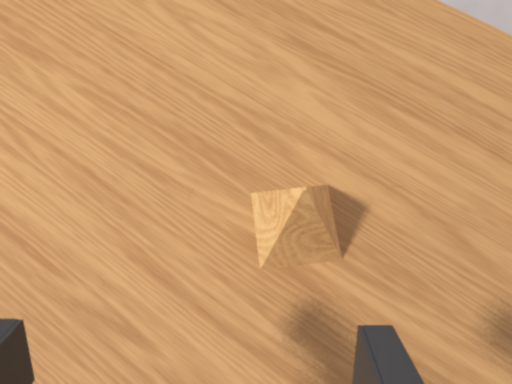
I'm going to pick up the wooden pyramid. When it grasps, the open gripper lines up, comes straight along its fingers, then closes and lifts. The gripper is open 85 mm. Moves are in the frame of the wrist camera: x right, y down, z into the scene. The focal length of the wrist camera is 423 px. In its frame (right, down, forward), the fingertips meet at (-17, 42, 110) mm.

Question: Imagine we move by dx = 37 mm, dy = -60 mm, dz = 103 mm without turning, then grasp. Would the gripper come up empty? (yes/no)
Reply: yes

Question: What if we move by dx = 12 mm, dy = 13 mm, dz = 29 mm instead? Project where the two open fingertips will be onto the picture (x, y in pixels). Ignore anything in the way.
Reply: (112, 356) and (369, 361)

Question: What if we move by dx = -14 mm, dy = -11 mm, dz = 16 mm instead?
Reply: (11, 293) and (293, 298)

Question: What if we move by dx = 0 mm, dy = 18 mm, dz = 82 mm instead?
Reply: (126, 322) and (312, 325)
